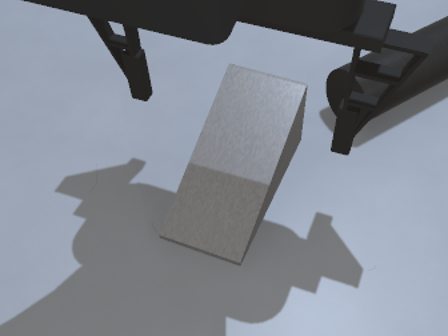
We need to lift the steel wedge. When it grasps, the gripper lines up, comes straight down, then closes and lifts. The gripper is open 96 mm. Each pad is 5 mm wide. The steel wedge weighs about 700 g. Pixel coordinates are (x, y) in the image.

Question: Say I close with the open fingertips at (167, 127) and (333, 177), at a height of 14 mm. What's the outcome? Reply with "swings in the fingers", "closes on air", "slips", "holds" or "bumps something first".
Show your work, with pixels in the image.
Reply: Way in: clear.
The fingers overlap it by 15 mm from their tips.
Width at the pads: 44 mm
Once gripped, the pads press on it head-on.
Weight: about 700 g
Center of mass: (244, 151), 2 mm horizontally from the middle of where it's gripped
The pads can hold that.
Answer: holds
